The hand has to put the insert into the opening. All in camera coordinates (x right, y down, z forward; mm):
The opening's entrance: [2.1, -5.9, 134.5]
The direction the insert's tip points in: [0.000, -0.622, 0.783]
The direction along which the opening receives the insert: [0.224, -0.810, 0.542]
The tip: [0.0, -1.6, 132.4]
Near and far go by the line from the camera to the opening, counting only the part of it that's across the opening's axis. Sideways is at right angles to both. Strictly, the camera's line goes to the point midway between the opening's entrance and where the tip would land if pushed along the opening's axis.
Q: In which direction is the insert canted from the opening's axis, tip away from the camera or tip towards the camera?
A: Away
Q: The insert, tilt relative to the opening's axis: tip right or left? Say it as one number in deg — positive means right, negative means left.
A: -10
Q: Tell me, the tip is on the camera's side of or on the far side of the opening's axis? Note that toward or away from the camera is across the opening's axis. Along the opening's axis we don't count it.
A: Far side
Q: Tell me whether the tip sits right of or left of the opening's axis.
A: Left
